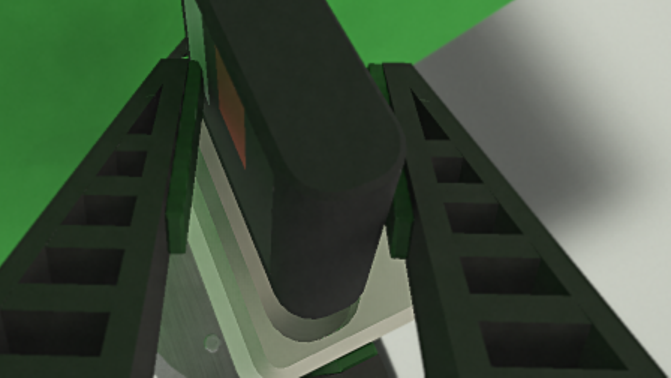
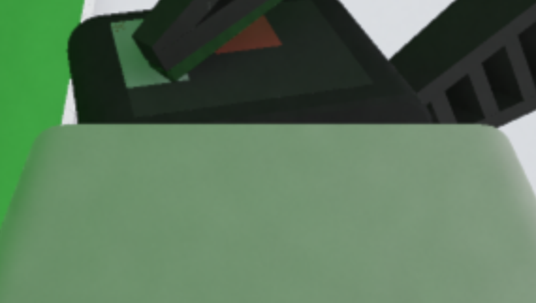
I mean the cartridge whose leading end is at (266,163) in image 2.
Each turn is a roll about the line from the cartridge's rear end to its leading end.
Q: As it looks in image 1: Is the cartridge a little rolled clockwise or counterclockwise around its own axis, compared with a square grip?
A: counterclockwise
